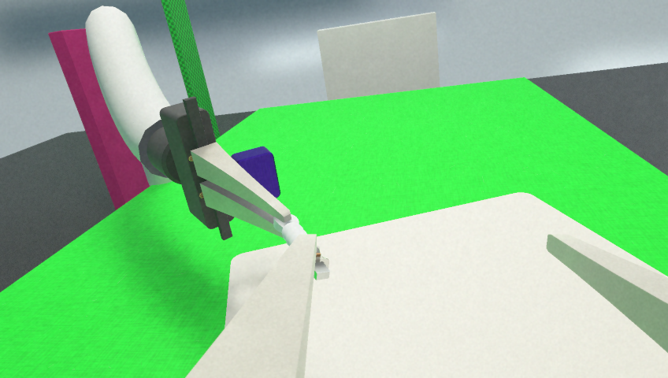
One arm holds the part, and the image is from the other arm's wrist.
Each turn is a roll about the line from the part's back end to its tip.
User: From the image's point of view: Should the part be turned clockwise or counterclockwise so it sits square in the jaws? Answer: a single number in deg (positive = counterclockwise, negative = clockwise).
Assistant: 14
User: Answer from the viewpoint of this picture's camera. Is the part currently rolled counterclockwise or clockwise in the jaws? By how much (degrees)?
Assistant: Clockwise, 14 degrees
